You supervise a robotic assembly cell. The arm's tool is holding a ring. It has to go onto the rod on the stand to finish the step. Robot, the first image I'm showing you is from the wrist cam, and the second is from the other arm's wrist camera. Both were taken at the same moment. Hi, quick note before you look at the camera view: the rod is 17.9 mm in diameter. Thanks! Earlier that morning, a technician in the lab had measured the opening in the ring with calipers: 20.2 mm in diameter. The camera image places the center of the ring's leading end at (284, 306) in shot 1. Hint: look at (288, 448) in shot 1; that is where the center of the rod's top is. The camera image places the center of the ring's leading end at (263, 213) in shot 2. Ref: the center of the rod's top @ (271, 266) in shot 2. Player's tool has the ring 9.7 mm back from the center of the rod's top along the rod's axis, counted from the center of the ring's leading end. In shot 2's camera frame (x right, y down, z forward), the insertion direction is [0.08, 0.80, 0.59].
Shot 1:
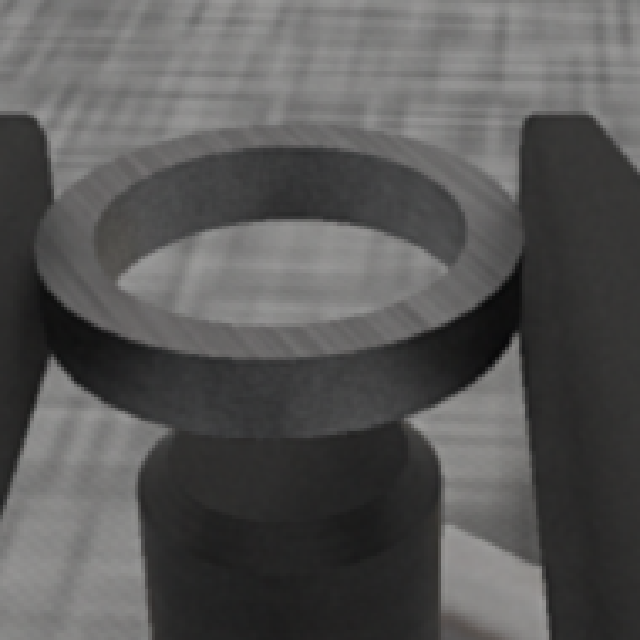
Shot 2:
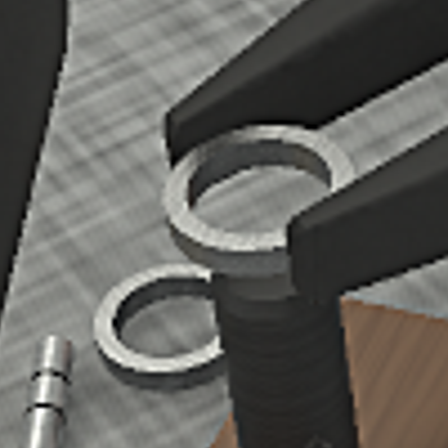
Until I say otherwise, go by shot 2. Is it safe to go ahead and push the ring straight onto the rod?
Yes. It's lined up and straight, so slide it straight on.
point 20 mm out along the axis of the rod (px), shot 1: (275, 137)
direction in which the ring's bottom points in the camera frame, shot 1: [0.00, 0.86, 0.51]
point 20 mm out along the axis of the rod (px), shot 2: (253, 156)
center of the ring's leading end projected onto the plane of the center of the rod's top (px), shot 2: (271, 265)
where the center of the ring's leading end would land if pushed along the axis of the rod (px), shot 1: (290, 450)
